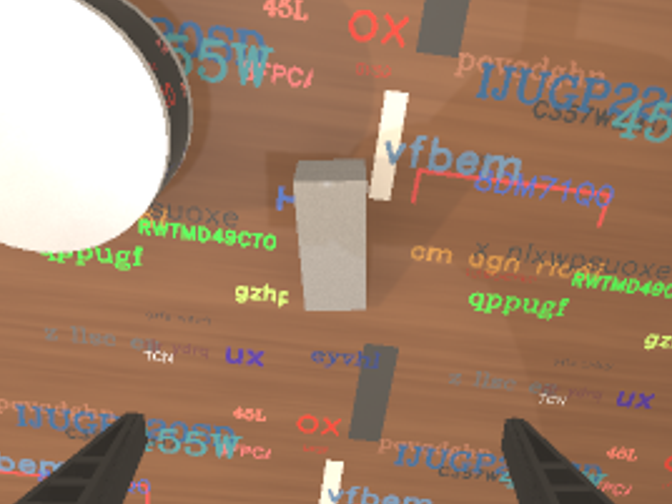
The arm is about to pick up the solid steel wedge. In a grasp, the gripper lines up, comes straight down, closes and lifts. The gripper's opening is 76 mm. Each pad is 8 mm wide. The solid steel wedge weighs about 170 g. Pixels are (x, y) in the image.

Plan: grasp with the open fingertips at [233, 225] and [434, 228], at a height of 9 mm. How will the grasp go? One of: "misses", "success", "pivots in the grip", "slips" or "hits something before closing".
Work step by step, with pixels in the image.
Way in: clear.
The fingers overlap it by 9 mm from their tips.
Width at the pads: 24 mm
Once gripped, the pads press on it head-on.
Weight: about 170 g
Center of mass: [332, 226], 0 mm horizontally from the middle of where it's gripped
The pads can hold that.
Answer: success
